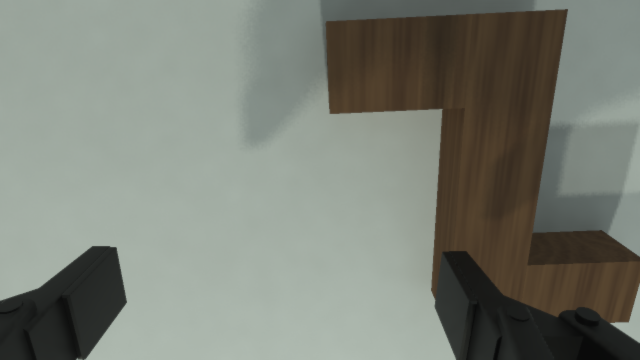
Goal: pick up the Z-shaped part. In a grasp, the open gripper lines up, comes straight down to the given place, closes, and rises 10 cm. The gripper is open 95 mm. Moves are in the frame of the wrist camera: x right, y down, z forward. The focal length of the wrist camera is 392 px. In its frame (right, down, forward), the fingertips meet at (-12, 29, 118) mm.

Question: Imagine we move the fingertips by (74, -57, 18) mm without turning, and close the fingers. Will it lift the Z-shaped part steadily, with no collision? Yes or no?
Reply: No
